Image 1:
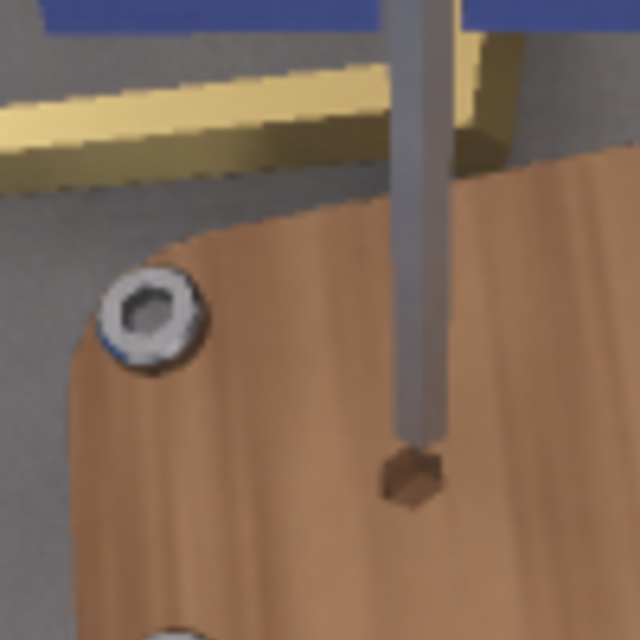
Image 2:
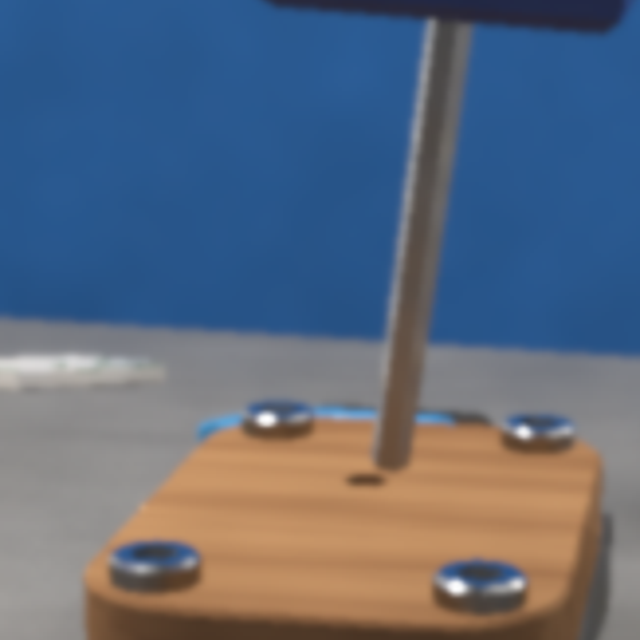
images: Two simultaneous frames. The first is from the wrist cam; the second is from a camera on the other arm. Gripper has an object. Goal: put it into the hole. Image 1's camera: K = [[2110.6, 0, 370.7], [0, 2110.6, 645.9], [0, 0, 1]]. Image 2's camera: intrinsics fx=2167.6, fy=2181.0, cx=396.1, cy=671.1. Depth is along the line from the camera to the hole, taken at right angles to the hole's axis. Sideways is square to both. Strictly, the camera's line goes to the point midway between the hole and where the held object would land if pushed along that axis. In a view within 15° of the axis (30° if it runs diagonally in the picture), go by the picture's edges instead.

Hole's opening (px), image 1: x=411, y=477
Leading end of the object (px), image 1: x=421, y=427
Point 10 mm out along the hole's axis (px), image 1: x=367, y=389
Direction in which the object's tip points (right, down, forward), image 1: [0.02, 0.49, 0.87]
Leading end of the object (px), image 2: x=389, y=463
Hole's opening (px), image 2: x=367, y=480
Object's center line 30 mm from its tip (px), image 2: x=443, y=70
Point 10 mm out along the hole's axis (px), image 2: x=368, y=348
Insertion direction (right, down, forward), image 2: [-0.01, 0.93, 0.36]
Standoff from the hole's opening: 2 mm
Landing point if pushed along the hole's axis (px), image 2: x=389, y=485
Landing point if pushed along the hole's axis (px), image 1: x=428, y=441
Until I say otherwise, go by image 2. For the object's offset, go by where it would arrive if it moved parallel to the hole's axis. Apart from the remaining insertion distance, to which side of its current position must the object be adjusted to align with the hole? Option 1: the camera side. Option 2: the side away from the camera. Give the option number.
2
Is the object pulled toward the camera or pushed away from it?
pulled
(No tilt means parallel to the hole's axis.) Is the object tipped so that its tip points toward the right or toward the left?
Its tip points toward the left.
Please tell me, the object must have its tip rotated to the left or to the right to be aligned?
To the right.
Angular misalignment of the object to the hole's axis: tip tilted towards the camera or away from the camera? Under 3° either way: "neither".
Away
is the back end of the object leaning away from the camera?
no
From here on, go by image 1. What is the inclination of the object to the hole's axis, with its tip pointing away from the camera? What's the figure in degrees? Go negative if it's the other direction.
-4
